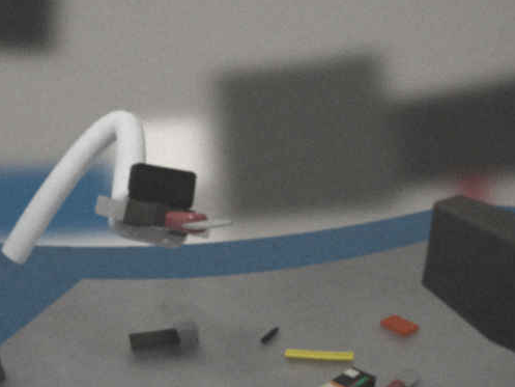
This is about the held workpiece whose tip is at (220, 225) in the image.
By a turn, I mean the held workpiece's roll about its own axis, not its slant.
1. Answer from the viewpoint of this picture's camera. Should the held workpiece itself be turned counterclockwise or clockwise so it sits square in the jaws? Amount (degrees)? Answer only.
18 degrees clockwise
